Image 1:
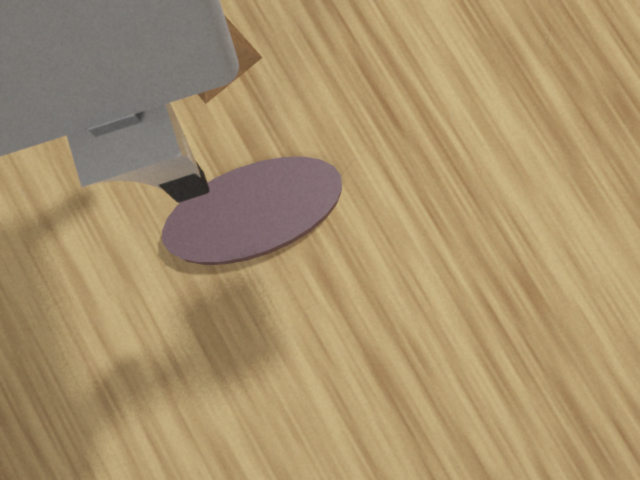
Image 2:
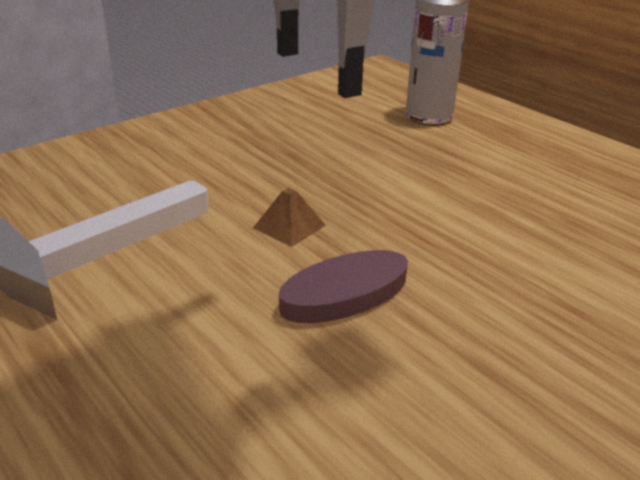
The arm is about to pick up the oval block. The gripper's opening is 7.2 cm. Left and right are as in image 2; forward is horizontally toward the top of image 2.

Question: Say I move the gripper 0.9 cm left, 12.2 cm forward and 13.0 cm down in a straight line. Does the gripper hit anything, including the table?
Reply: No
